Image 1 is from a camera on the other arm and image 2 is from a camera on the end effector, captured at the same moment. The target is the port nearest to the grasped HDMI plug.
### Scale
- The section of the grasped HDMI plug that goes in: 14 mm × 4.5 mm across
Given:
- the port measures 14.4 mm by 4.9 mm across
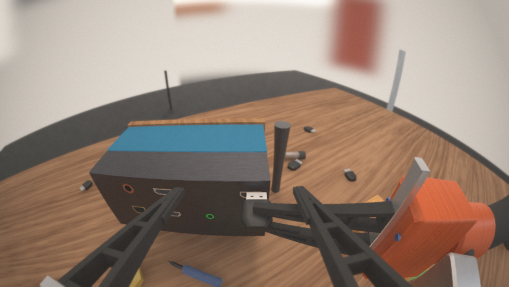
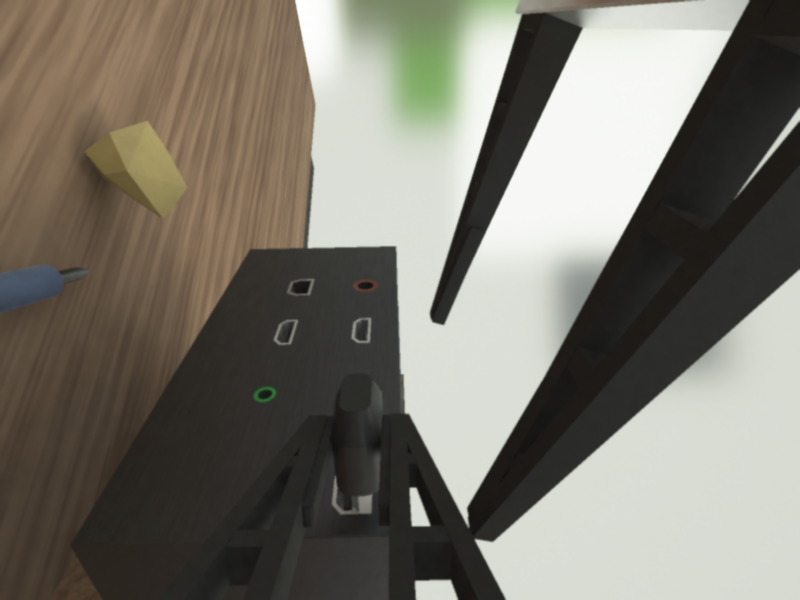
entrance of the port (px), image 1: (250, 194)
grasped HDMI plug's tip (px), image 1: (256, 194)
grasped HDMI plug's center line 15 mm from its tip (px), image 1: (256, 210)
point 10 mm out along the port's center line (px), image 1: (251, 205)
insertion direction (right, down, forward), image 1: [-0.03, -0.53, 0.85]
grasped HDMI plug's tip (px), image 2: (363, 488)
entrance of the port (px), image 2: (347, 485)
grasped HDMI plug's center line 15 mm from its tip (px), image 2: (359, 442)
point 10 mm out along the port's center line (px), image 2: (344, 457)
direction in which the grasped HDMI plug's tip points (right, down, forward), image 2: [0.01, 0.87, 0.49]
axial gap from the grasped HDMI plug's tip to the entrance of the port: 4 mm
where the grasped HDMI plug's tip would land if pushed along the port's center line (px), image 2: (363, 498)
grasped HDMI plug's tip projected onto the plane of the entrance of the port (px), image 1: (256, 190)

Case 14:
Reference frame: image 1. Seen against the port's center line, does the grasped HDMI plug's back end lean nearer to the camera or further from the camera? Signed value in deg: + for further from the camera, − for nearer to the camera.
0

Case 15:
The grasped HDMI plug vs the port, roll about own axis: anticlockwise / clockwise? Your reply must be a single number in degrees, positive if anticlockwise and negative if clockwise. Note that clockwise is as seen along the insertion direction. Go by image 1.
0

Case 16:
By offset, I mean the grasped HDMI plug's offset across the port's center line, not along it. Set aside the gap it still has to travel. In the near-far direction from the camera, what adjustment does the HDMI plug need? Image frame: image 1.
Move it farther from the camera.

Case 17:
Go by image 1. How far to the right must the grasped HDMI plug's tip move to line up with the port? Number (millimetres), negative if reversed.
-4

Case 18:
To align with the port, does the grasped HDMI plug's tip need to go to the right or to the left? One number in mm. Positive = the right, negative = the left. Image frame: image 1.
-4

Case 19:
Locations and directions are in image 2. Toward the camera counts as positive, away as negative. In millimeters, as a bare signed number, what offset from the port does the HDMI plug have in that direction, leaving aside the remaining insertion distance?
4

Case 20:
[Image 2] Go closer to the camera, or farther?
Farther.

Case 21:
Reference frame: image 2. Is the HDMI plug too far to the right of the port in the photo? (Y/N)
Y

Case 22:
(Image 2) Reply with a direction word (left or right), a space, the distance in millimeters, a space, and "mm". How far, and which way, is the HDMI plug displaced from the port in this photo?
right 4 mm
